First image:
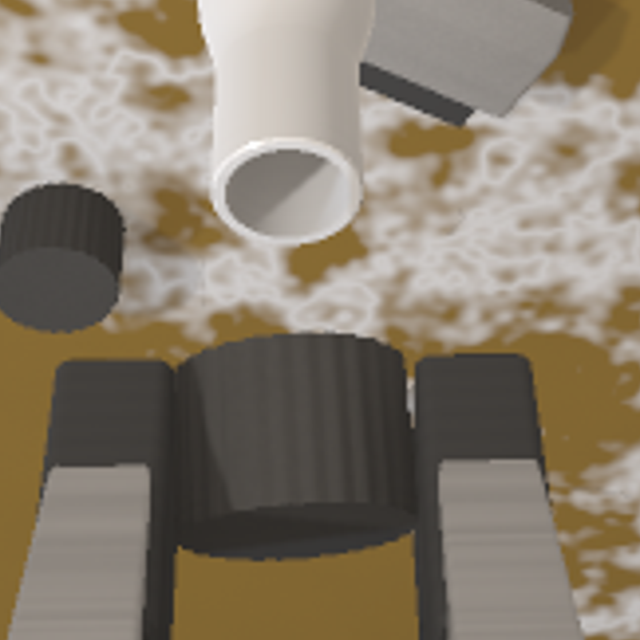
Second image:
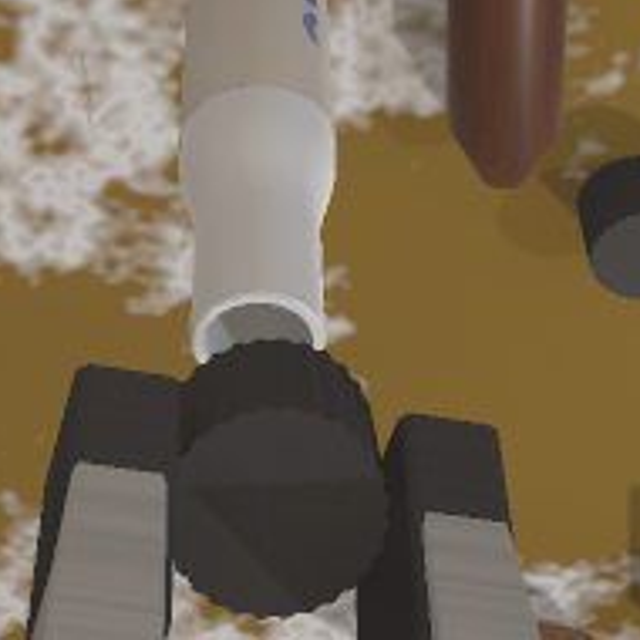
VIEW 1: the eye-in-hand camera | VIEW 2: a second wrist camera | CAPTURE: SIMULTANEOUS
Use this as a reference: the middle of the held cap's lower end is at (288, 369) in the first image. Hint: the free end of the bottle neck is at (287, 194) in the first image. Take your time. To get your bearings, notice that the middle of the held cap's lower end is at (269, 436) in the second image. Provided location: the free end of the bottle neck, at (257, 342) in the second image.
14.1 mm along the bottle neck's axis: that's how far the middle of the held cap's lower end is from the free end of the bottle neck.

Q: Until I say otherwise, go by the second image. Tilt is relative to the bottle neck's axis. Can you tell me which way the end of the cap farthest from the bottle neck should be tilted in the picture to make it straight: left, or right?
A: Left
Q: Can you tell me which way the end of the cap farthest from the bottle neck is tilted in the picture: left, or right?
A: Right
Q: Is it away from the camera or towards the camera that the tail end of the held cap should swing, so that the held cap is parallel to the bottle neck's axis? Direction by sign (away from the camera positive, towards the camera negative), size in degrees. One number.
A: 22
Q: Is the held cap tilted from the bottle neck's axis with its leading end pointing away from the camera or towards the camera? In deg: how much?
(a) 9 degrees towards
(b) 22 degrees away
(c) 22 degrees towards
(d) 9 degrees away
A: b
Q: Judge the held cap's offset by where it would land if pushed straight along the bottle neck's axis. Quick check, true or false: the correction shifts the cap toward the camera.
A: False
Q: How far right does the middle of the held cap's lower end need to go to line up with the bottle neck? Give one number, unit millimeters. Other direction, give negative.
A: -1.0
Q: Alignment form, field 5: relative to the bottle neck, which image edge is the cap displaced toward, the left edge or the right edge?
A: Right edge
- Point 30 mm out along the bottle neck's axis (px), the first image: (288, 520)
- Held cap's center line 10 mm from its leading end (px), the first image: (296, 505)
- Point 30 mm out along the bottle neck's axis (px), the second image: (258, 639)
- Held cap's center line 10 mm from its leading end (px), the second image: (274, 501)
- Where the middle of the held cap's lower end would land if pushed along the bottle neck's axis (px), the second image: (268, 310)
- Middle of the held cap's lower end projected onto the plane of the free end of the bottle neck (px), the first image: (288, 230)
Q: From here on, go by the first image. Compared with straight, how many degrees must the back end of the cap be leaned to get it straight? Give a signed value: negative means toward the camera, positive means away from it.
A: -22°
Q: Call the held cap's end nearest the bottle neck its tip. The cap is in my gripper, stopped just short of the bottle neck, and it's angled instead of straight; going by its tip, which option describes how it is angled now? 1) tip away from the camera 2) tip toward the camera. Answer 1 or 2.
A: 2
